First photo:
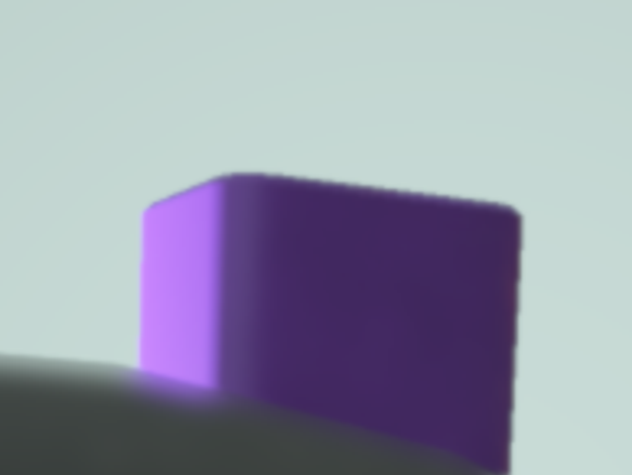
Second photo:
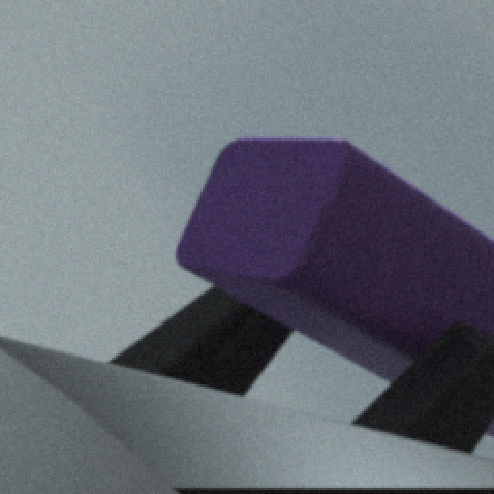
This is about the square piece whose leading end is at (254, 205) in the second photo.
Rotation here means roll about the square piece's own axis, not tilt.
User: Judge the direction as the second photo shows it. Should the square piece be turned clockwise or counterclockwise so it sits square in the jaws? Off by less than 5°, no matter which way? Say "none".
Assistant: clockwise
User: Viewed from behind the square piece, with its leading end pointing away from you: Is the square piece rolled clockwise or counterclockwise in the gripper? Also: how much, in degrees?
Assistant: 26.9° clockwise
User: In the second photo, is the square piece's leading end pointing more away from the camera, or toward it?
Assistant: toward
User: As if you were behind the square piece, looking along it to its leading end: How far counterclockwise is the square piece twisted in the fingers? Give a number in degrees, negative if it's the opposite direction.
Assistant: -26.9
